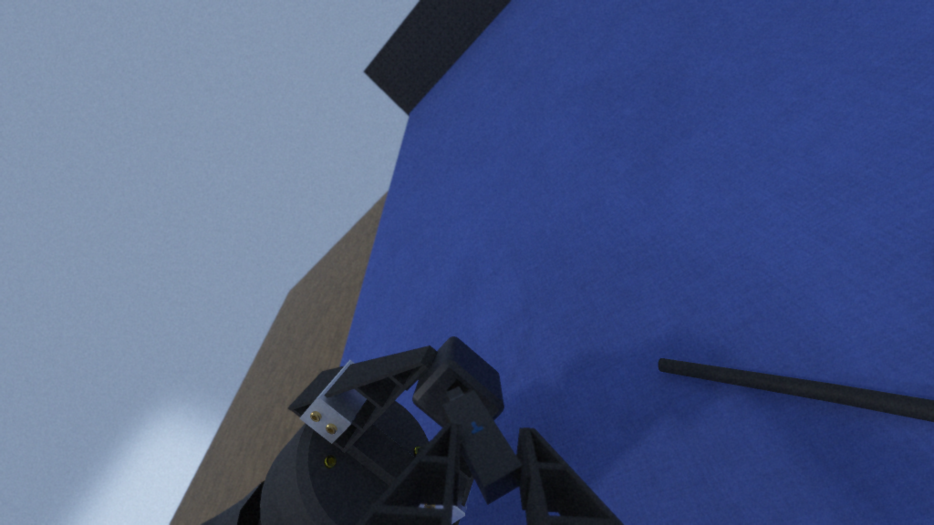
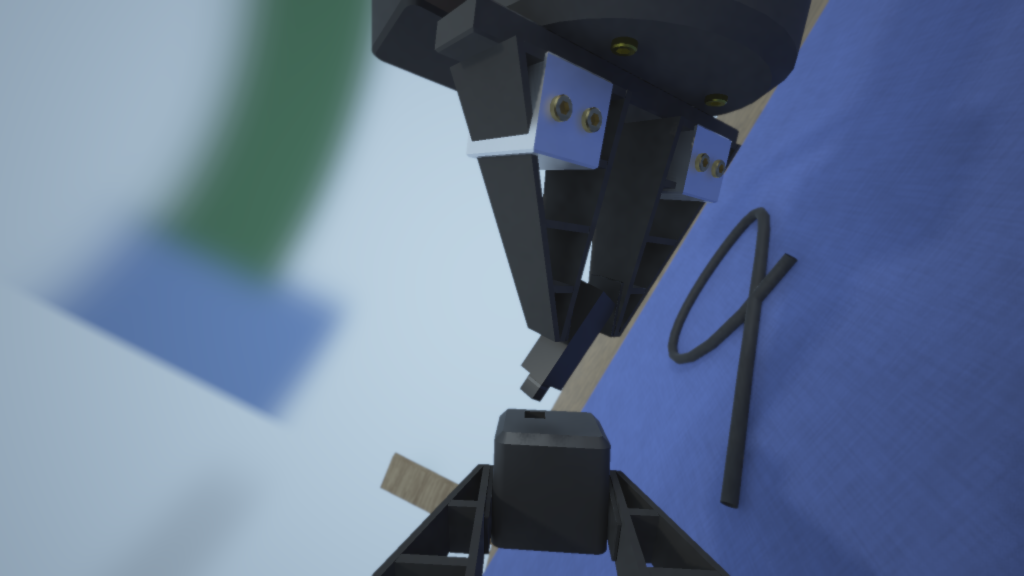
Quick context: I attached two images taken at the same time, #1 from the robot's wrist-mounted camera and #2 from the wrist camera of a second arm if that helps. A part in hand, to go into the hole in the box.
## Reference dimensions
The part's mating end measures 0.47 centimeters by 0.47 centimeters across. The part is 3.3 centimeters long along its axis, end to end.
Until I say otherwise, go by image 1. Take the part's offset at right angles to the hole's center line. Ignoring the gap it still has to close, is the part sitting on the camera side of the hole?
Yes
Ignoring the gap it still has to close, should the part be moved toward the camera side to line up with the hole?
No
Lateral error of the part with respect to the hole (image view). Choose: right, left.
Left
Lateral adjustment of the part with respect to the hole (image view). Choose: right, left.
Right
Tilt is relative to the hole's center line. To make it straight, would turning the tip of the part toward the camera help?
No
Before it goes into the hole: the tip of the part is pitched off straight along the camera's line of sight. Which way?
Toward the lens
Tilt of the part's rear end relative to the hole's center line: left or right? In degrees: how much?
Right, 28°
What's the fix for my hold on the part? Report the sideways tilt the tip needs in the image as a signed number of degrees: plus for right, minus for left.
28°
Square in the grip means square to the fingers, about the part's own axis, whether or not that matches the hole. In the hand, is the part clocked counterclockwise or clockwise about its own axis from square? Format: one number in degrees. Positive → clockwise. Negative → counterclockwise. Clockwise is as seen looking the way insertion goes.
-10
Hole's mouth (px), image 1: [457, 389]
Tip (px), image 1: [453, 394]
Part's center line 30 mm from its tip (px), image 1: [499, 475]
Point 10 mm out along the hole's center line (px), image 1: [456, 405]
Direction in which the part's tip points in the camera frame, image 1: [-0.42, -0.40, 0.81]
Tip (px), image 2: [529, 395]
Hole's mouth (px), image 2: [534, 414]
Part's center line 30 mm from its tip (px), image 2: [592, 301]
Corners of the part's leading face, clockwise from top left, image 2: [519, 388], [528, 391], [540, 402], [531, 399]
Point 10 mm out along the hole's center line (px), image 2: [536, 377]
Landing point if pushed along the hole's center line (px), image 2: [529, 414]
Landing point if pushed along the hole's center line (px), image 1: [454, 386]
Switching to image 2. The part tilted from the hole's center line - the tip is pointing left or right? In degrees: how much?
Left, 32°
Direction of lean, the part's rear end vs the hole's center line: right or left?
Right
